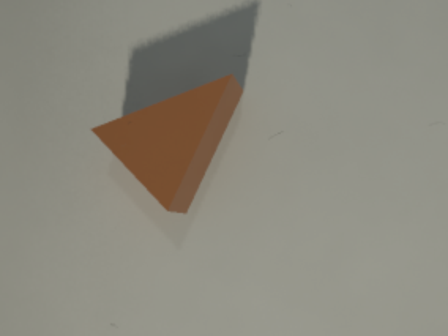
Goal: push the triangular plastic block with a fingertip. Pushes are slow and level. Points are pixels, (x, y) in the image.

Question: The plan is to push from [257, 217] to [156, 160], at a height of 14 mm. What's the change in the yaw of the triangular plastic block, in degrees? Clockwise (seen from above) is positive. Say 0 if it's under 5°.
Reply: 37
